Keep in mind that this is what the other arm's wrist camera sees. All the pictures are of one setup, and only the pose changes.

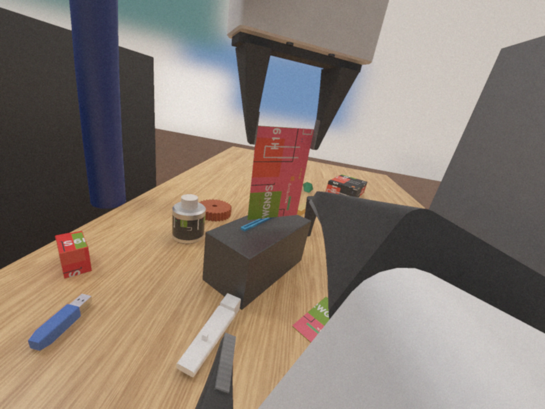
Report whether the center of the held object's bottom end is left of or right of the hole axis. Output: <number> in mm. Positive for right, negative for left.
11
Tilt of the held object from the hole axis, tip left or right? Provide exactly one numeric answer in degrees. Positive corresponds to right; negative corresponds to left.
2
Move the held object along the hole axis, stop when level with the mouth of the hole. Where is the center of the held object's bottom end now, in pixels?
[271, 224]
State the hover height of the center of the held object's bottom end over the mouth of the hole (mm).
8

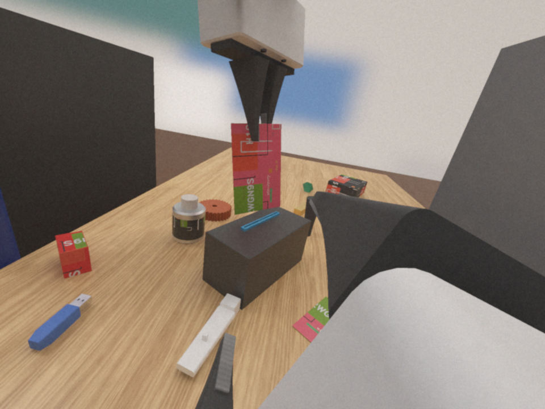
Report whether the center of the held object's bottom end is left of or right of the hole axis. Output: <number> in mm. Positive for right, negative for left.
-5
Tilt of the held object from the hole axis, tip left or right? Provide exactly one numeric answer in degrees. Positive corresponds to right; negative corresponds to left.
9
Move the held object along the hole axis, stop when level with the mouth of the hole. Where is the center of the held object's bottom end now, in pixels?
[257, 215]
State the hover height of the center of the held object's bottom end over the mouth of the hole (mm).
6

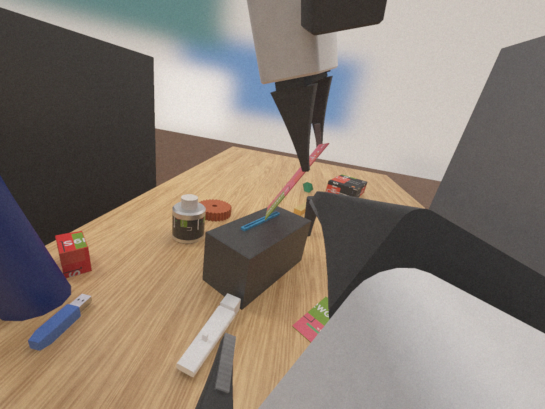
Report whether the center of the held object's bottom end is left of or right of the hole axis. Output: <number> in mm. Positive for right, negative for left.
3
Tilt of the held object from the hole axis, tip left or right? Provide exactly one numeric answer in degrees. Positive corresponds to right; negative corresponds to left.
-29
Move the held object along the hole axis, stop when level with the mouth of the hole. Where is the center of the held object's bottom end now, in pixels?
[265, 220]
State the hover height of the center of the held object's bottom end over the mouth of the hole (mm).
8

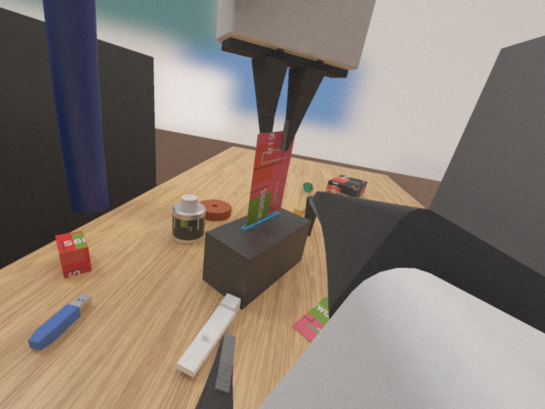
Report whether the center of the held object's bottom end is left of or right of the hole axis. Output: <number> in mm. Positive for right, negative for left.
2
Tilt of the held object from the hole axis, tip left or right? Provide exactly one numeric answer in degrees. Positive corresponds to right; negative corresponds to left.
0
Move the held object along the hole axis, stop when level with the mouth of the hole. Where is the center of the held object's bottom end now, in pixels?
[264, 220]
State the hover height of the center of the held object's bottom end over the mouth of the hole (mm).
4

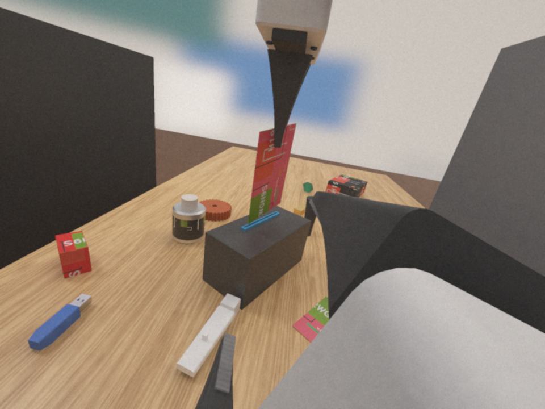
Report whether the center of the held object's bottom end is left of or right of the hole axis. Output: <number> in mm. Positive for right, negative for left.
2
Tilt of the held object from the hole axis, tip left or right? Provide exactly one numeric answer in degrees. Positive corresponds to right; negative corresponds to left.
0
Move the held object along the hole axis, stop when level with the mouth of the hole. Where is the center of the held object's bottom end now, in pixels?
[264, 220]
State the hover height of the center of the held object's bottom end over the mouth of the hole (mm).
8

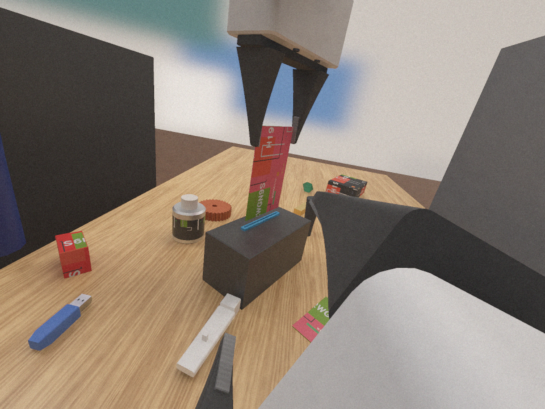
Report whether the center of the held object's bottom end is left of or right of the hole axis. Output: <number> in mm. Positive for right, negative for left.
0
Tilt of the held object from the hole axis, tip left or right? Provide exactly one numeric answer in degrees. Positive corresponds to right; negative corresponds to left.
0
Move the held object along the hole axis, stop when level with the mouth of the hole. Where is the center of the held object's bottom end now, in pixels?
[262, 219]
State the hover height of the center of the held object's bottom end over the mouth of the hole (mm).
6

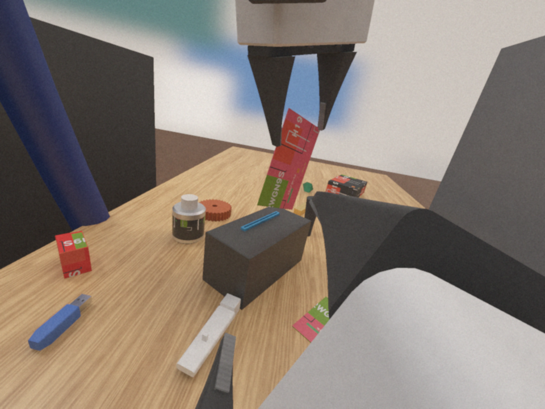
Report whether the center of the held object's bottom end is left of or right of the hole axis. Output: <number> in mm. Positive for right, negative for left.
12
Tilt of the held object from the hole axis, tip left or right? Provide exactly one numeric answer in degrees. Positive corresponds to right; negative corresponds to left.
-8
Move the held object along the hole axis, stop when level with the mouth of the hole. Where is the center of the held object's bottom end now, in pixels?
[272, 224]
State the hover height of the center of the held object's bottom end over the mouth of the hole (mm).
19

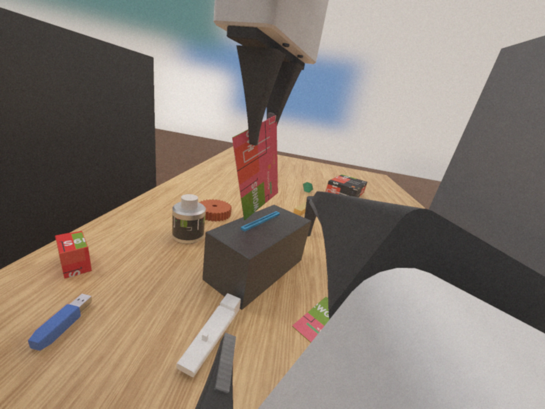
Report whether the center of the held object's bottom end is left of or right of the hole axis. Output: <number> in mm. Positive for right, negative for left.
-2
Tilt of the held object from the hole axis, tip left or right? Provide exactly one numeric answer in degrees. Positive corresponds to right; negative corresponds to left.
10
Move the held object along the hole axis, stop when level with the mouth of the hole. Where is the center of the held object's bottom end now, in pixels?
[260, 215]
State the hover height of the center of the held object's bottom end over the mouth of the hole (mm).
11
